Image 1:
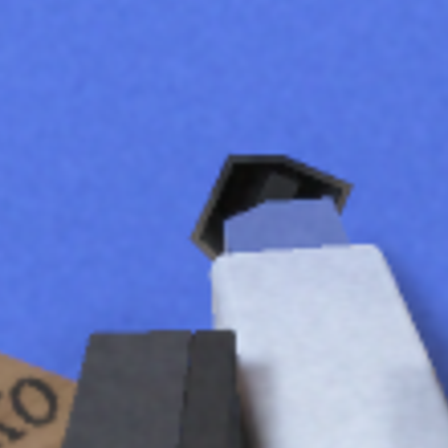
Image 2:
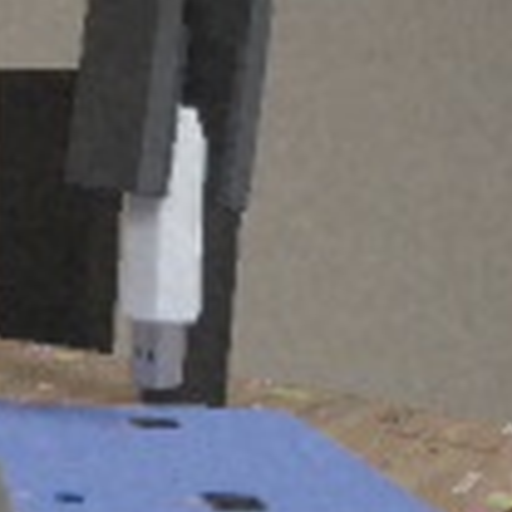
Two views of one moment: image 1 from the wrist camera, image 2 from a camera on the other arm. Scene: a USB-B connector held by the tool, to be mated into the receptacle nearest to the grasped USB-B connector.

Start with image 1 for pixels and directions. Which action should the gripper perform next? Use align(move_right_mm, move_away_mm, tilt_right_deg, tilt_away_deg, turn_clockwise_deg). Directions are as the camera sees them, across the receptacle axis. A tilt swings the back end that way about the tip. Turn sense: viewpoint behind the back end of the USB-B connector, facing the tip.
align(-0.2, -0.2, -1, -1, 27)
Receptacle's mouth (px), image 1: (267, 221)
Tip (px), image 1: (278, 257)
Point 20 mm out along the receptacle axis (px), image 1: (292, 321)
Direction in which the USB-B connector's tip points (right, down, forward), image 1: [-0.14, -0.42, 0.90]
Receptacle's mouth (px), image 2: (155, 423)
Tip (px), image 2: (157, 383)
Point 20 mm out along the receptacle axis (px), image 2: (163, 315)
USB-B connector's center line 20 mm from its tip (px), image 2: (162, 275)
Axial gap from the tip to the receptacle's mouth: 7 mm
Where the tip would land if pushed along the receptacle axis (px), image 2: (153, 423)
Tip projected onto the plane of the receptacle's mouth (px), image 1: (270, 222)
